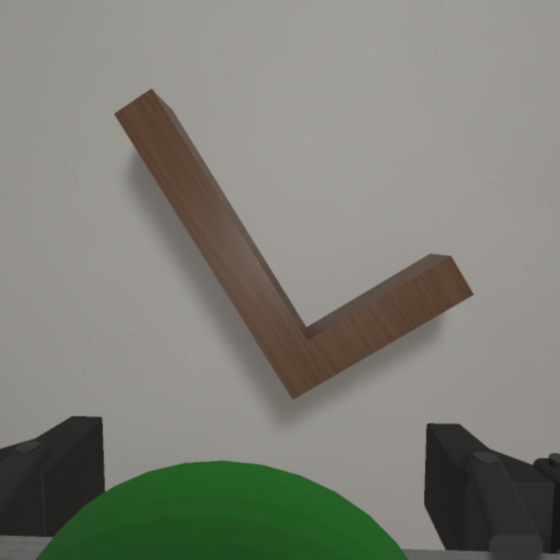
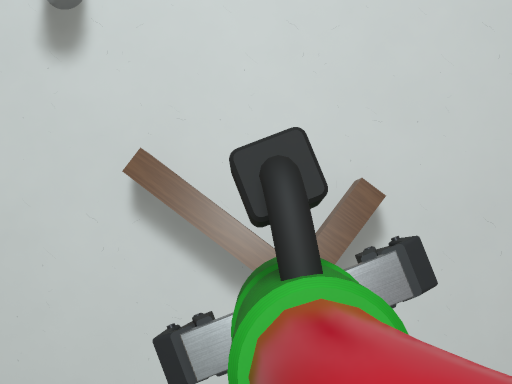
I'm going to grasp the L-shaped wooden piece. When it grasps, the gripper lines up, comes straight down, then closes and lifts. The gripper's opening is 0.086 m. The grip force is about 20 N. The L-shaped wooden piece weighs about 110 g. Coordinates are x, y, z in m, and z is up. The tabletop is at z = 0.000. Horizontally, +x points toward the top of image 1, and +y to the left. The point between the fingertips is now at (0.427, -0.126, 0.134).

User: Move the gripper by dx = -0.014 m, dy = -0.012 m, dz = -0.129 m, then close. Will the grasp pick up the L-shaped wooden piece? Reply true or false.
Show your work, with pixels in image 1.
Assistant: Open fingertips: (227, 369) and (380, 372)
Their height above the table: 0.006 m
Way in: clear.
The fingers overlap it by 0.028 m from their tips.
They meet a corner or a slope.
That's too steep for friction to hold.
Answer: false
